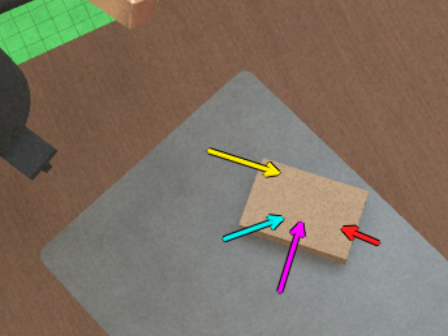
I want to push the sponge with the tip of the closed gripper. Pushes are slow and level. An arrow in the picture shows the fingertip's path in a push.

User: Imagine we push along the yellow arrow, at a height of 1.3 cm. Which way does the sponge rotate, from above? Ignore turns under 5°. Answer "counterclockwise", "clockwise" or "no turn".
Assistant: clockwise
